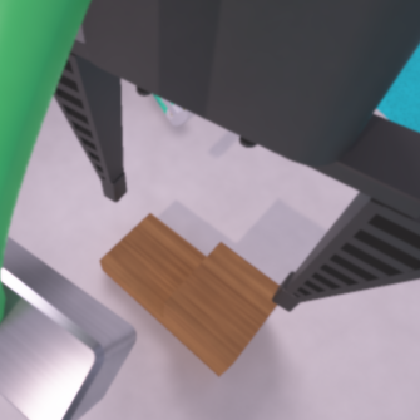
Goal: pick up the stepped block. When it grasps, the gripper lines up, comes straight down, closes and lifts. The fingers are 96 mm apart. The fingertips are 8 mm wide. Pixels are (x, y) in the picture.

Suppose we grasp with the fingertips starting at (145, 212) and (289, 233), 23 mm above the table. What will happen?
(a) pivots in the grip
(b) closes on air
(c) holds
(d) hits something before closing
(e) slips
b
